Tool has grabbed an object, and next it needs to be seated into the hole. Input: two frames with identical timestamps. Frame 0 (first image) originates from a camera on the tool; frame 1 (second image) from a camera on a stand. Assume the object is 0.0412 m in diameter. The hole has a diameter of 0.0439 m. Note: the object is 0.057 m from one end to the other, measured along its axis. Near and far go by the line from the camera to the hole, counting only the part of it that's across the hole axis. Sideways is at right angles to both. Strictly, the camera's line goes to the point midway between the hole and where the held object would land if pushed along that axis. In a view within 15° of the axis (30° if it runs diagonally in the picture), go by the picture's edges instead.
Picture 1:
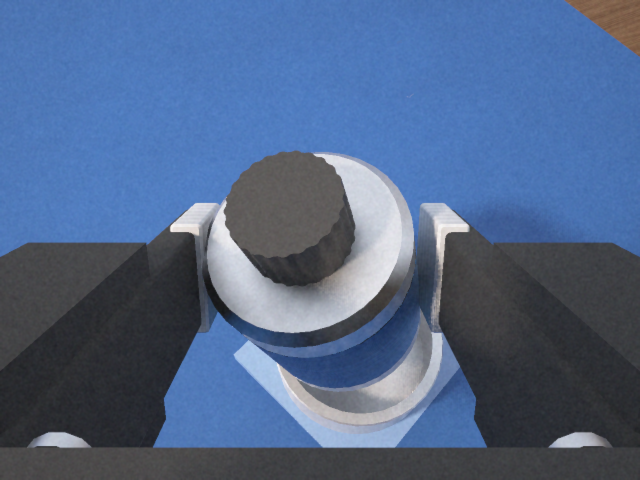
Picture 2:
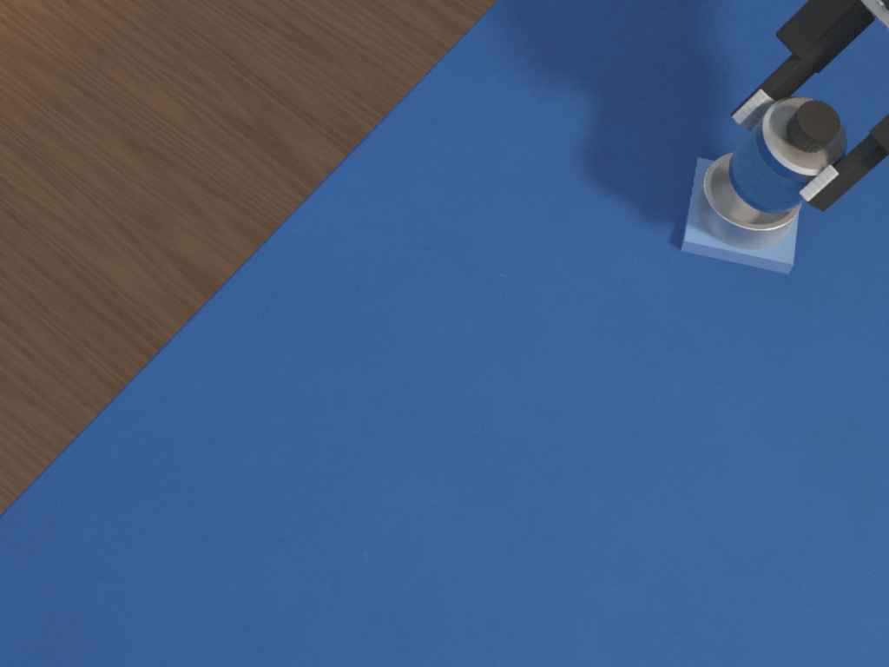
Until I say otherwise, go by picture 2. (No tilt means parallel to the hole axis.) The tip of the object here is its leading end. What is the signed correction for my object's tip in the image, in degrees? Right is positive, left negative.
10.6°
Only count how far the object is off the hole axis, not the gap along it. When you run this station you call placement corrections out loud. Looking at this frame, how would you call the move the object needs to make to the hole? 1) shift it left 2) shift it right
1
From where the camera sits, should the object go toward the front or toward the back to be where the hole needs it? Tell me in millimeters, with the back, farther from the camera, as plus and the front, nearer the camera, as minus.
+3.8 mm
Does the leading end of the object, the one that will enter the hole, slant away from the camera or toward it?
away
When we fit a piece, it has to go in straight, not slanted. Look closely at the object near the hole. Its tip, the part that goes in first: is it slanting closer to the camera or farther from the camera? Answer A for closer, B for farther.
B
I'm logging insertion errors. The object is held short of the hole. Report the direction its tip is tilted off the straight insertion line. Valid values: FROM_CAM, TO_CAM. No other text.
FROM_CAM
